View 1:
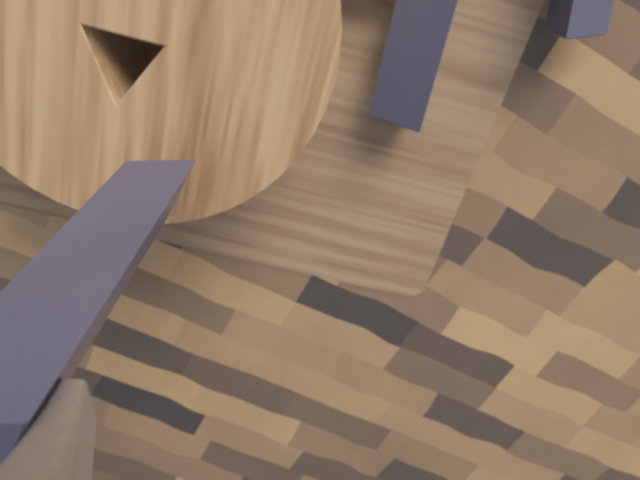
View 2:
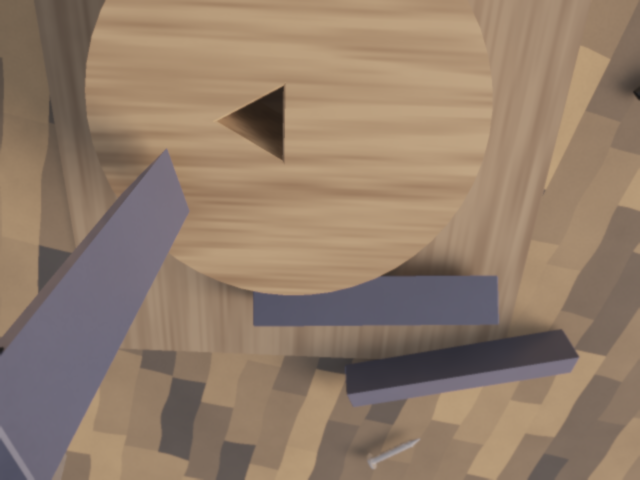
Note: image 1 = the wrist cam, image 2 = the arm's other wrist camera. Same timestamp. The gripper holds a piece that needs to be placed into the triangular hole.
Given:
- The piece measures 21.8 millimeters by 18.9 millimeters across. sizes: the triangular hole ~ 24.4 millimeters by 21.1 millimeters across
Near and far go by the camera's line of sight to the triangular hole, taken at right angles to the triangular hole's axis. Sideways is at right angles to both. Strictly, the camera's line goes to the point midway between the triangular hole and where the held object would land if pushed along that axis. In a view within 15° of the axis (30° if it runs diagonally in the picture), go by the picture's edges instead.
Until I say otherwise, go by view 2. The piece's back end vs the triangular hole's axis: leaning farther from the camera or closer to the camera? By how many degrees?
Closer, 1 deg
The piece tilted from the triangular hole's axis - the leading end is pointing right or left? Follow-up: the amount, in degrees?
Right, 1 deg
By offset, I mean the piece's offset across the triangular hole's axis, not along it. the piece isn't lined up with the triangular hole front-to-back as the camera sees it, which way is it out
back, away from the camera
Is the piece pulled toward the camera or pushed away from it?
pushed
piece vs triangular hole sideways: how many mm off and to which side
18.9 mm, left
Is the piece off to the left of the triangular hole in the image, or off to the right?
It's off to the left.
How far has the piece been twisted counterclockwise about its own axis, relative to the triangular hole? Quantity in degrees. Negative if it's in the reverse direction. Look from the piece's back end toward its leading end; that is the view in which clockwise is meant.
15
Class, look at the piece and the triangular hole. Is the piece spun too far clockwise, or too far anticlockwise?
anticlockwise
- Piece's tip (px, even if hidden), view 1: (164, 178)
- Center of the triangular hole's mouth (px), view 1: (120, 59)
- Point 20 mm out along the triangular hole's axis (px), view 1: (97, 73)
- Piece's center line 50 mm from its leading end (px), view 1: (109, 254)
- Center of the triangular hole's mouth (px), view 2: (260, 123)
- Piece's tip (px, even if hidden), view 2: (160, 183)
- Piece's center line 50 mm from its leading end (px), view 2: (107, 258)
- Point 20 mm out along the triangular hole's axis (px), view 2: (254, 143)
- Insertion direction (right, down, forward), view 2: [0.00, -0.46, 0.89]
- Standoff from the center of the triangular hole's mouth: 7.1 mm
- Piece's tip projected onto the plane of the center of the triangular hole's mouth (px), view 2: (165, 175)
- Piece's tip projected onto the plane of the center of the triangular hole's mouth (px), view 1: (169, 170)
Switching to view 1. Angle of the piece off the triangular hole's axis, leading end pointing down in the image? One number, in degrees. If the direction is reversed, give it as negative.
0
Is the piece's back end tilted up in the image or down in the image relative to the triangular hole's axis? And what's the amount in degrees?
0 deg
